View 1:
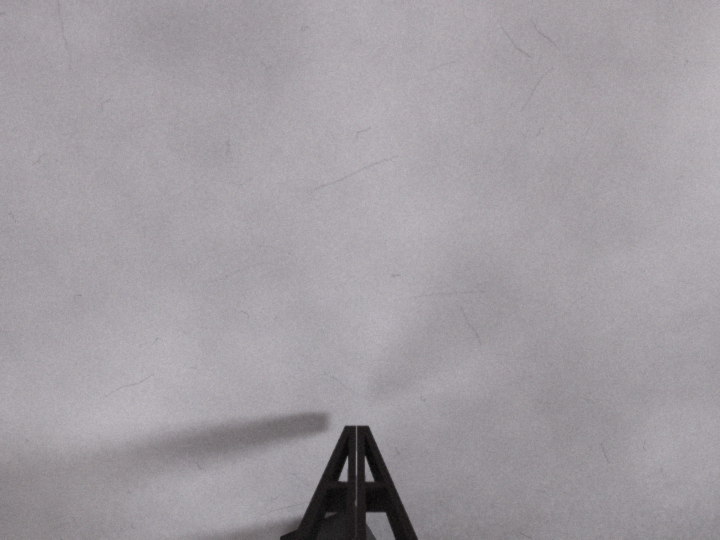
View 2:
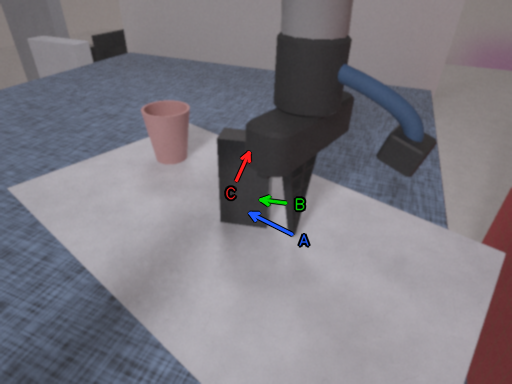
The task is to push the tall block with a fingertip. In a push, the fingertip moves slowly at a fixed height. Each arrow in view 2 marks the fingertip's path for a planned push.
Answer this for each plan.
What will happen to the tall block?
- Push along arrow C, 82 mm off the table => It starts to tip over.
